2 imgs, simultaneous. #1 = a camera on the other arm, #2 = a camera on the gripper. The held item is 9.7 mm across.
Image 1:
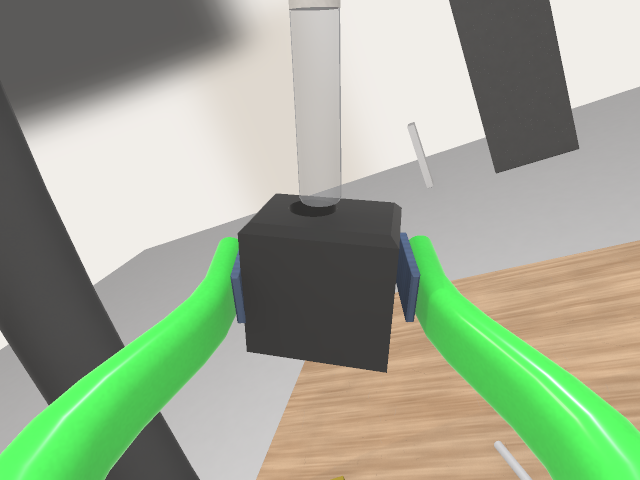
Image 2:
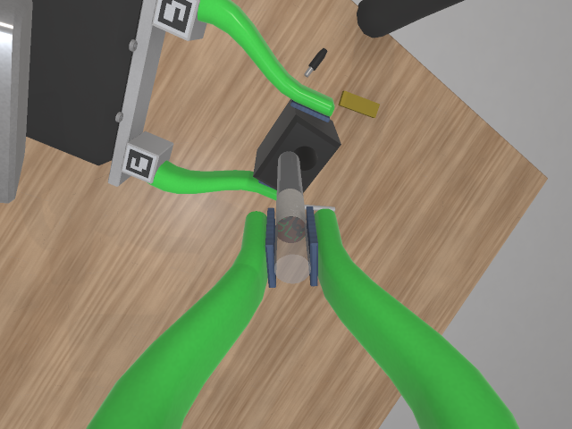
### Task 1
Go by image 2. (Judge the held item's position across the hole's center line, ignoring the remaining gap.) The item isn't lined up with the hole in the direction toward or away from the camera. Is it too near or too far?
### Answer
Too near
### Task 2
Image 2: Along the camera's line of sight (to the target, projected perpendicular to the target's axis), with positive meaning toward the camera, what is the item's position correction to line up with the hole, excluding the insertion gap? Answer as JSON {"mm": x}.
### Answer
{"mm": -2}
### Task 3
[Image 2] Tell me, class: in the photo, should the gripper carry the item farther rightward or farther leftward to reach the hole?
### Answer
It should carry it farther rightward.
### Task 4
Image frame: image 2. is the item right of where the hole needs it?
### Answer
no
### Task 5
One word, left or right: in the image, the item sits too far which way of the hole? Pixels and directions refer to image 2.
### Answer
left
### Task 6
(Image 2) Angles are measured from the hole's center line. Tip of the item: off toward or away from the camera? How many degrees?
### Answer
Away, 3°
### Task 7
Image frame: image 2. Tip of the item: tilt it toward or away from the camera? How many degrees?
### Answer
Toward, 3°
